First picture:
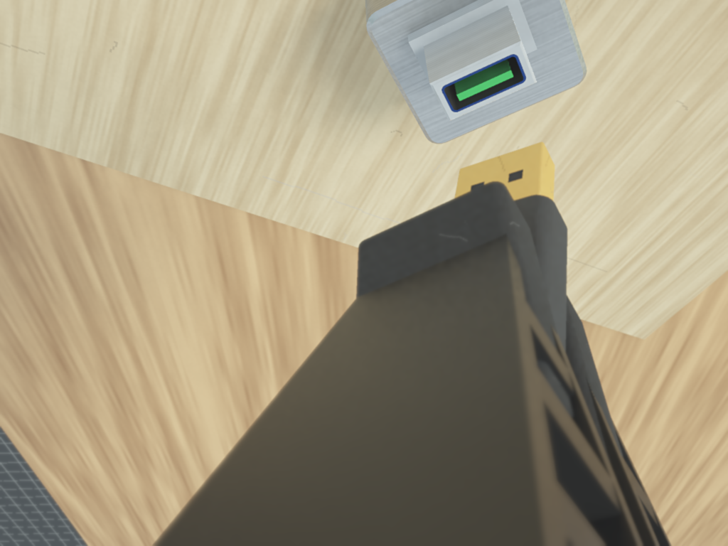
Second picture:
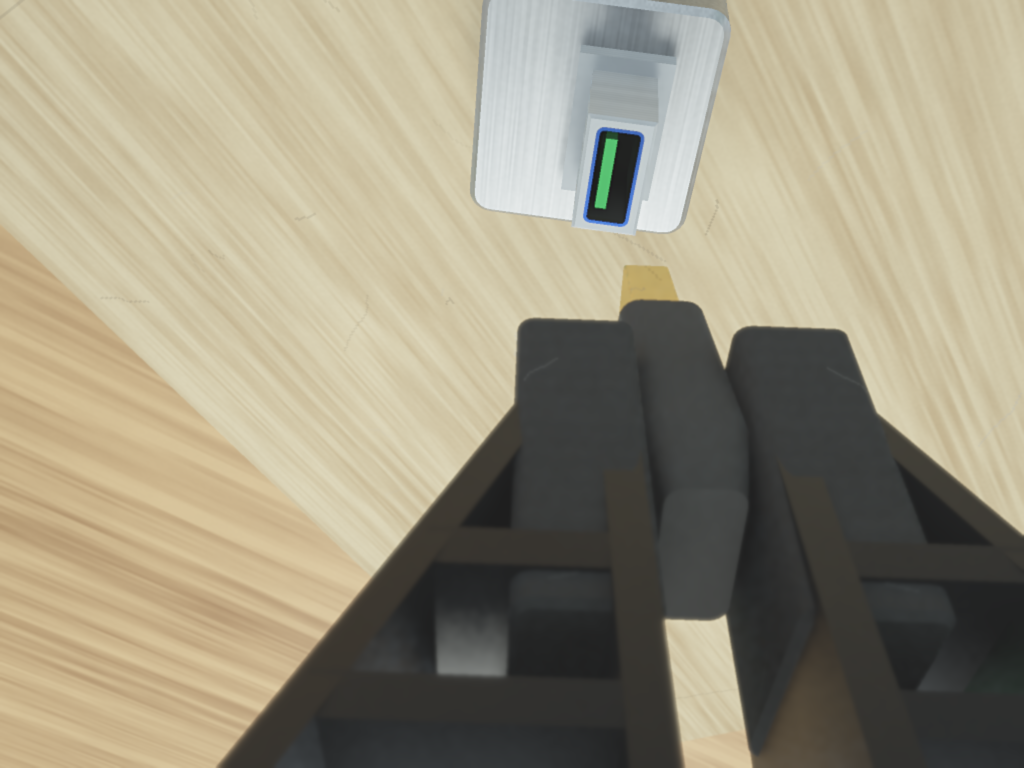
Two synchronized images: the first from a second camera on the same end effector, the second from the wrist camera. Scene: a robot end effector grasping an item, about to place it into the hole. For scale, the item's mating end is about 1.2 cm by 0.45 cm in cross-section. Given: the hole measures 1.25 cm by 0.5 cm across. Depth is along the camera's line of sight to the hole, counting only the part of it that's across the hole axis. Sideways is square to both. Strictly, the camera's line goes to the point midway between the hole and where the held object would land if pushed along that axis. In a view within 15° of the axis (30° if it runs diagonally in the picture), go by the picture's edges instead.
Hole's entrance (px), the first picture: (483, 84)
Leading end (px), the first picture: (506, 166)
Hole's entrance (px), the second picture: (612, 178)
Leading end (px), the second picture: (640, 318)
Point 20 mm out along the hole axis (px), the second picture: (607, 270)
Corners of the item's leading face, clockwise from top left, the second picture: (623, 263), (668, 265), (655, 370), (613, 369)
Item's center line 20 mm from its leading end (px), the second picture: (664, 419)
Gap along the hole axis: 27.1 mm
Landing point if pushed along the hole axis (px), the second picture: (642, 186)
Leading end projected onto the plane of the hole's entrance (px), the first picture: (478, 64)
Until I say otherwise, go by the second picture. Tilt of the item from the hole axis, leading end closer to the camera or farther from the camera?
Farther
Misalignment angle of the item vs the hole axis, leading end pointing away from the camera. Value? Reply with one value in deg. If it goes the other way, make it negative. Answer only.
12
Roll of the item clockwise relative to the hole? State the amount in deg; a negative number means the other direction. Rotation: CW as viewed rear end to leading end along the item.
-4
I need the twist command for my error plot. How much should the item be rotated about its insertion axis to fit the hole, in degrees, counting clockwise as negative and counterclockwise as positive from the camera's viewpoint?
-4°
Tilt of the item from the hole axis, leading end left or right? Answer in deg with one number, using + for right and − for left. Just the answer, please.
-6
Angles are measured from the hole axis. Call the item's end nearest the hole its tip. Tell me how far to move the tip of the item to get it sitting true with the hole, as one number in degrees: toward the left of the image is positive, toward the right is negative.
-6°
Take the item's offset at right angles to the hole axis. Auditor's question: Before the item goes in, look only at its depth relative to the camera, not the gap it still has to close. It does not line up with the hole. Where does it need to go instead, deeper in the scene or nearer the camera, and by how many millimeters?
Nearer the camera, 1.1 mm
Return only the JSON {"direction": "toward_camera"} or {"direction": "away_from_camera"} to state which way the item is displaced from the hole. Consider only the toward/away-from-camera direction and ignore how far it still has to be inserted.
{"direction": "away_from_camera"}
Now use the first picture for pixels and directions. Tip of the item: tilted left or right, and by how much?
Right by 13°
